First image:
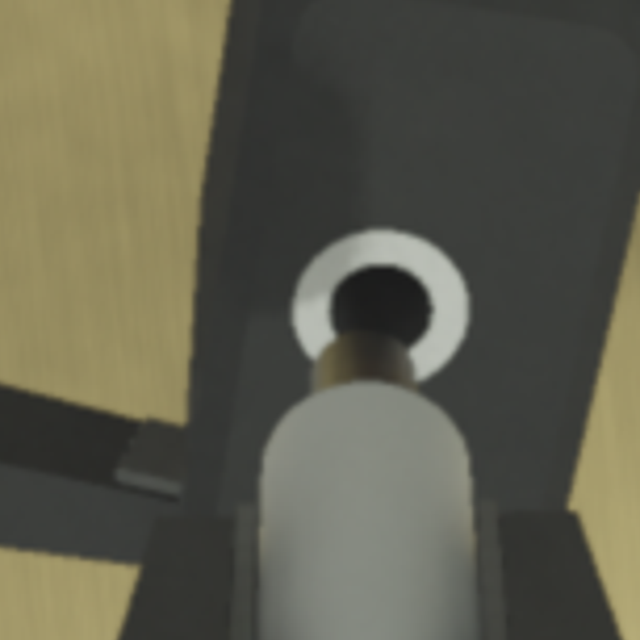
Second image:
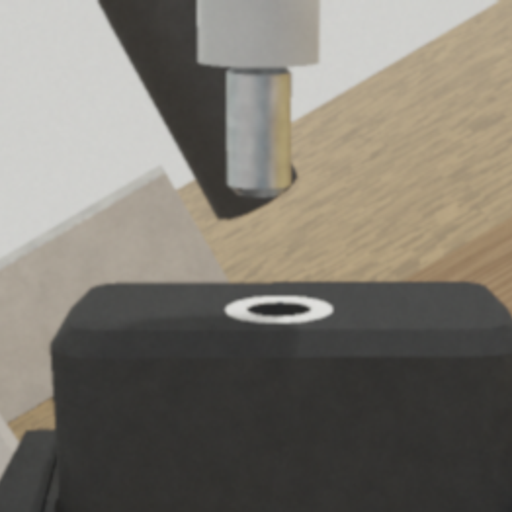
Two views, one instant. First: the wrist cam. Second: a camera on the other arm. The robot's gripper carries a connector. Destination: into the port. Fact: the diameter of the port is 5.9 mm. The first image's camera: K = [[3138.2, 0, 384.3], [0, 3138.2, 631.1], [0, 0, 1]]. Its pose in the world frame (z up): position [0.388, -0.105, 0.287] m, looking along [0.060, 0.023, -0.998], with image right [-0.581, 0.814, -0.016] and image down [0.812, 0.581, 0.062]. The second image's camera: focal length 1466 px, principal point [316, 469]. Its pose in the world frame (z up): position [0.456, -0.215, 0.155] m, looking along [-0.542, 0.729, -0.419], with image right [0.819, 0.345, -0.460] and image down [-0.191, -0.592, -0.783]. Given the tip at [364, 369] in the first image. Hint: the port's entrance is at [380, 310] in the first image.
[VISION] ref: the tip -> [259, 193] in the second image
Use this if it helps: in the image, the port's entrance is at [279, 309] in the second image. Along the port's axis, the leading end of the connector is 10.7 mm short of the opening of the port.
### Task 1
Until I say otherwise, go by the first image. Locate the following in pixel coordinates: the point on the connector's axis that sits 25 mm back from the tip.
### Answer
[368, 626]
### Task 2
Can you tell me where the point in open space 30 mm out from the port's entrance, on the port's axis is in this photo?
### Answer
[395, 590]
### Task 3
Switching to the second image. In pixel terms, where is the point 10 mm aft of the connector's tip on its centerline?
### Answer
[259, 74]
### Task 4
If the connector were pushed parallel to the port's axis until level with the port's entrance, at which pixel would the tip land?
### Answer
[260, 313]
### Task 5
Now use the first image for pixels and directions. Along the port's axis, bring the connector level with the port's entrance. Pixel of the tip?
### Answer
[360, 281]
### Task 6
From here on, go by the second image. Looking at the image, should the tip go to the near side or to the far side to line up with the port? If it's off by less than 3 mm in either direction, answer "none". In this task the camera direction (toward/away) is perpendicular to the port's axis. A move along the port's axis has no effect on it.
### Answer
none
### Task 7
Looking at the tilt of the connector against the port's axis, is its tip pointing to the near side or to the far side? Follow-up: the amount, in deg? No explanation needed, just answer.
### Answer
0°
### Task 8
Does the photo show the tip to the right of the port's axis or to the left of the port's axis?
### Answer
Left
